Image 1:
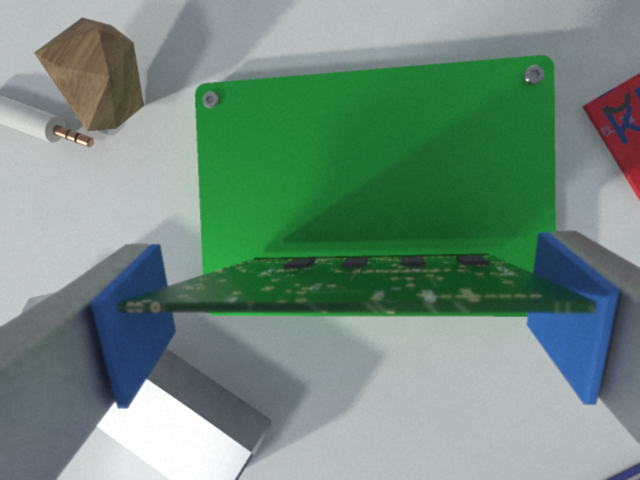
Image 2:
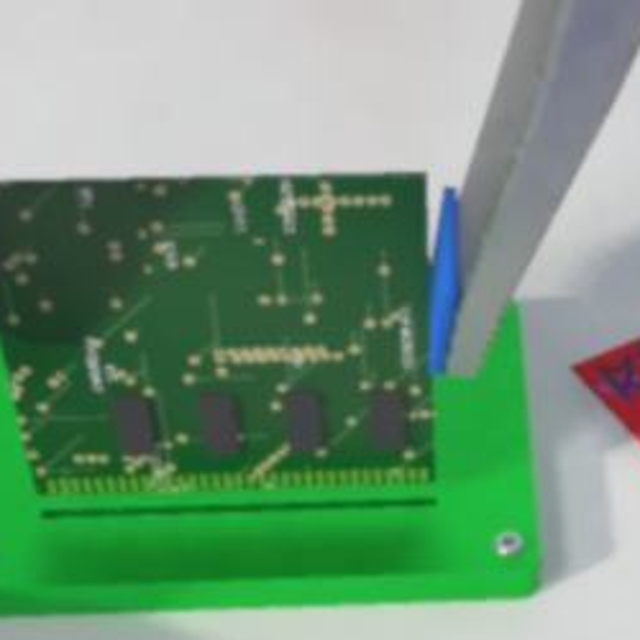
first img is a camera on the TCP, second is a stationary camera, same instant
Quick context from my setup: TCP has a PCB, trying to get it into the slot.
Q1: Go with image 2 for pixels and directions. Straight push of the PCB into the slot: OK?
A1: Yes. It's lined up and straight, so push it straight in.
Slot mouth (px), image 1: [366, 259]
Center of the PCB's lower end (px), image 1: [365, 260]
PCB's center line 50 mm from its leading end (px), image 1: [347, 289]
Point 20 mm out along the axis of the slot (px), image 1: [362, 266]
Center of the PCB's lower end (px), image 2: [237, 486]
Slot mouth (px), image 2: [240, 507]
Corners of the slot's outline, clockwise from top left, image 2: [47, 509], [431, 497], [431, 506], [46, 518]
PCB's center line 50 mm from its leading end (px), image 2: [207, 263]
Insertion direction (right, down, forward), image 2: [-0.03, 0.66, 0.75]
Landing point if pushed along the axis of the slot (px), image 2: [240, 507]
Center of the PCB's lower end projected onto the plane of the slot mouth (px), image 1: [366, 258]

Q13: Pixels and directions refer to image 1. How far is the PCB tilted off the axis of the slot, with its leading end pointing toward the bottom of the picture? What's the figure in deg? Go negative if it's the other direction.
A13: 0

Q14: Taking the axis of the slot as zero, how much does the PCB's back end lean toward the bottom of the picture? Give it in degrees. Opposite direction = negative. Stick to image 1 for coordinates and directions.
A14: 0
